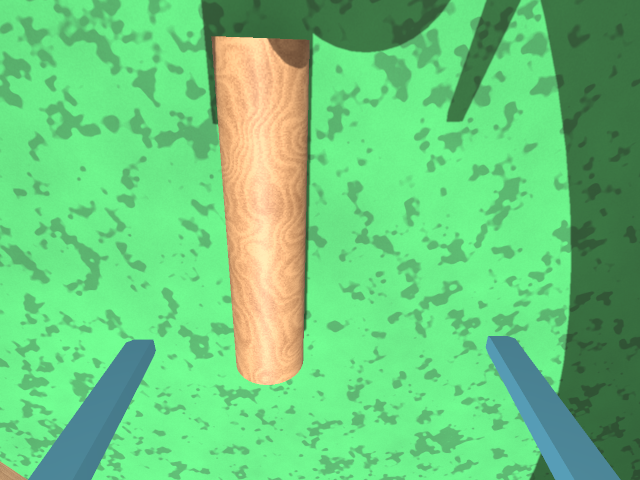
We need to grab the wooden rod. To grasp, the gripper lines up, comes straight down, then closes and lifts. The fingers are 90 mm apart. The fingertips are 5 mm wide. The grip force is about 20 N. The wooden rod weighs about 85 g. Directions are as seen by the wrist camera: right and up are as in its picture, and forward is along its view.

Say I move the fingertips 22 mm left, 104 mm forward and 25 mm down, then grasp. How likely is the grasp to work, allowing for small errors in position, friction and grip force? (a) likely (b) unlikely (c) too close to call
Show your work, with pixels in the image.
Open fingertips: [194, 340] and [364, 338]
Their height above the table: 11 mm
Way in: clear.
The fingers overlap it by 24 mm from their tips.
Width at the pads: 34 mm
Once gripped, the pads press on it head-on.
Weight: about 85 g
Center of mass: [266, 228], 67 mm horizontally from the middle of where it's gripped
The pads can hold that.
Answer: a

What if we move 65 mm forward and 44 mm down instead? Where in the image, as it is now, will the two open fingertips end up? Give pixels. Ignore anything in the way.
[215, 408] and [424, 405]
